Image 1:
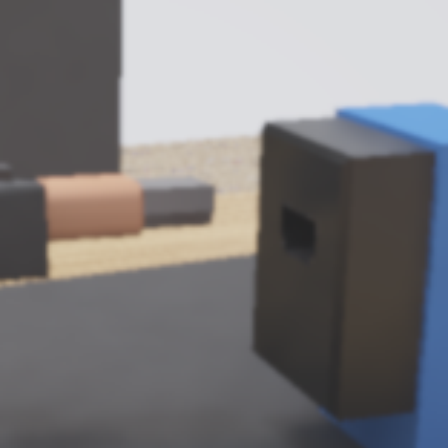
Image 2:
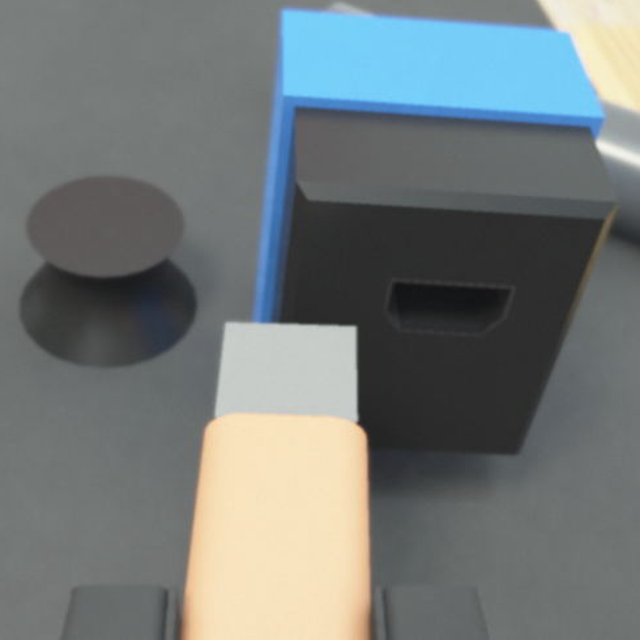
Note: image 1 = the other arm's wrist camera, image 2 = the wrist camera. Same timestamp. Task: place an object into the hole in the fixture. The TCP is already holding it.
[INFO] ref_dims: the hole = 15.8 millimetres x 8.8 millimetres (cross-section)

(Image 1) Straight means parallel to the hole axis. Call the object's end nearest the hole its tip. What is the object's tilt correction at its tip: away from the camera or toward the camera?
The tip needs 2.5° away from the camera.

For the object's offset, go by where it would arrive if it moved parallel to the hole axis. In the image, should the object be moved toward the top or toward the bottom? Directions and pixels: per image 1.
Bottom

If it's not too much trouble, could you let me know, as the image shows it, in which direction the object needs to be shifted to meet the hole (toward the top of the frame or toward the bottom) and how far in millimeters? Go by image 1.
Toward the bottom of the frame, 8 mm

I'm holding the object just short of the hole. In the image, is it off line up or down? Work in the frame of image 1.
up

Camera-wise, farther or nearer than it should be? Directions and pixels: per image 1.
Farther
